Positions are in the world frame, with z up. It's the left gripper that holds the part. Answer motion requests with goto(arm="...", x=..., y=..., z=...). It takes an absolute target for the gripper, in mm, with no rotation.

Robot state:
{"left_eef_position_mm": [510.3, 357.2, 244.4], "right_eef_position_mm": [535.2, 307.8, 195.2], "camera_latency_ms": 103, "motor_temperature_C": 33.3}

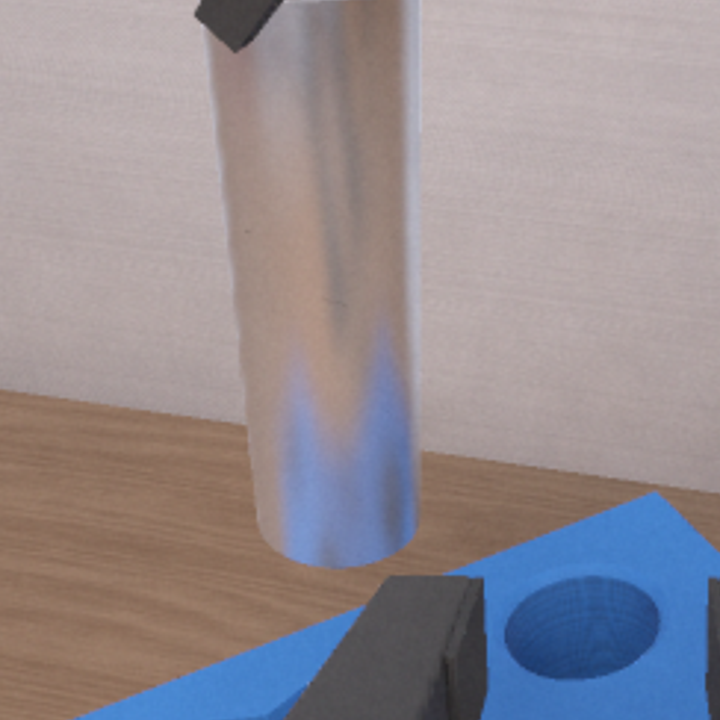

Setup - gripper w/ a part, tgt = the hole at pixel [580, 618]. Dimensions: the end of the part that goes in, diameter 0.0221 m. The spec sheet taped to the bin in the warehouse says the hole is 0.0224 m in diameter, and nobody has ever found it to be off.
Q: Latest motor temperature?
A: 33.3 C

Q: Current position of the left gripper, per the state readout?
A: [510.3, 357.2, 244.4]
